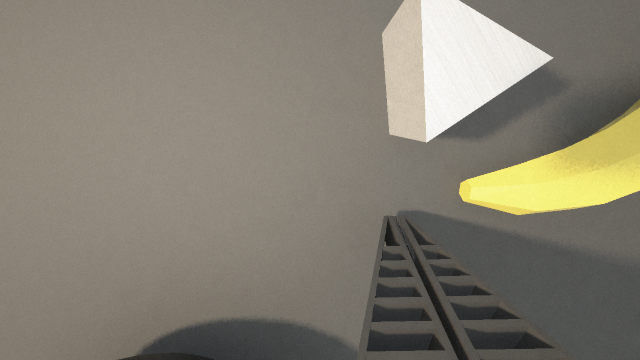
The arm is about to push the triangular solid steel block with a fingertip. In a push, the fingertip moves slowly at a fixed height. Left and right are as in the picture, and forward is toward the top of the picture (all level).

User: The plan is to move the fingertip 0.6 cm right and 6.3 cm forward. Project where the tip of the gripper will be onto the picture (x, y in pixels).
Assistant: (420, 77)

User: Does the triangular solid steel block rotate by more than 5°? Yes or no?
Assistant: Yes
